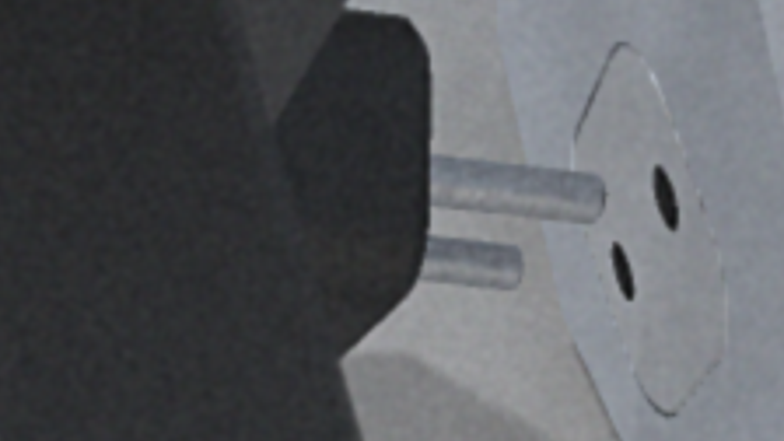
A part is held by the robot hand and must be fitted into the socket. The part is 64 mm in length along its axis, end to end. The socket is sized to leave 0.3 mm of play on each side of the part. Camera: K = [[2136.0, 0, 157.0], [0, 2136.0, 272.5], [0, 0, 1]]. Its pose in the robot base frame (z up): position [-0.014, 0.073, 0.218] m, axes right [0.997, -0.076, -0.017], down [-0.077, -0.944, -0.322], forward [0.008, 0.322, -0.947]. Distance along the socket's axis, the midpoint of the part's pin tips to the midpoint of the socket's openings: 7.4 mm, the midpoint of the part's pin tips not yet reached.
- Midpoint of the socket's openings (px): [643, 236]
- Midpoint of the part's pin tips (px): [556, 235]
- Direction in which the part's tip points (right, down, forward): [0.98, 0.11, 0.18]
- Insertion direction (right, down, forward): [0.97, -0.24, 0.07]
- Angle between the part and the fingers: 78°
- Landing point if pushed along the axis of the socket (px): [635, 215]
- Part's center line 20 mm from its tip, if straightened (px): [338, 290]
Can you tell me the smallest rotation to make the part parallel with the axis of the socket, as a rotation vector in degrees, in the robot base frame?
[2, -13, 17]
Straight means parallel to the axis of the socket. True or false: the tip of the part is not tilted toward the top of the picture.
True
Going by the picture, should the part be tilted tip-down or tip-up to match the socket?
tip-up
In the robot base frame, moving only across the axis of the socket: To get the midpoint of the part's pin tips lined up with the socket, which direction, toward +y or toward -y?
-y
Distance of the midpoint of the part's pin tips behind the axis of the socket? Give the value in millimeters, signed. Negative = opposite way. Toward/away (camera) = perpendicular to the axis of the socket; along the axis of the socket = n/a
0.5
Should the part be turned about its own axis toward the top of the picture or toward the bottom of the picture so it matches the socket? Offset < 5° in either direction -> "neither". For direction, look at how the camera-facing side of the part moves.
neither
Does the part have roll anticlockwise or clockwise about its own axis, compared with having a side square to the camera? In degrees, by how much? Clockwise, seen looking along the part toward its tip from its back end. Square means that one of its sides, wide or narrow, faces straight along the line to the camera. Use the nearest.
Anticlockwise, 21°
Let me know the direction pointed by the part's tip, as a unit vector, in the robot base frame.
[0.97, -0.12, -0.22]
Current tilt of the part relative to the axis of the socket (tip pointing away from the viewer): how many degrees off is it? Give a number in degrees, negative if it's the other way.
8
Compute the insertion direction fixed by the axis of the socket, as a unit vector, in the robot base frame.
[0.98, 0.18, 0.00]
